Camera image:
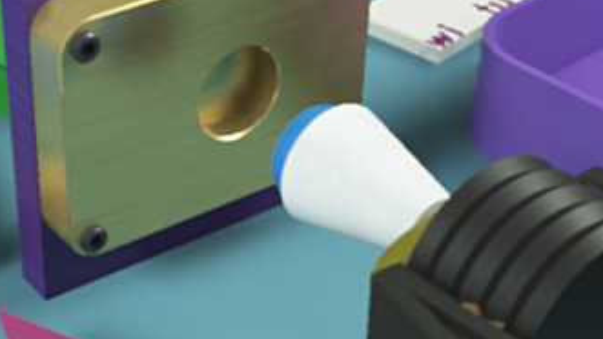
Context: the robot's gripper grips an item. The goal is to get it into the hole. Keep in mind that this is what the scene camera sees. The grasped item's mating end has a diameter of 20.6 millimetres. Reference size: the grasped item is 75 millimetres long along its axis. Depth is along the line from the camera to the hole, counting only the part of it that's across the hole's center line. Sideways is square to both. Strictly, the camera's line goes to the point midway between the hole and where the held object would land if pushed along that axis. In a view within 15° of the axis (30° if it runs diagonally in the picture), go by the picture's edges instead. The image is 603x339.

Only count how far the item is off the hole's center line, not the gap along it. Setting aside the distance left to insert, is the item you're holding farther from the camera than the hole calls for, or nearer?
Nearer
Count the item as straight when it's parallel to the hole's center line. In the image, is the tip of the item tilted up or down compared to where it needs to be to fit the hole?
down
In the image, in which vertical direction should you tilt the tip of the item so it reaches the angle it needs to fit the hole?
Up
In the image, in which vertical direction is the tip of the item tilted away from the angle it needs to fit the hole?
Down
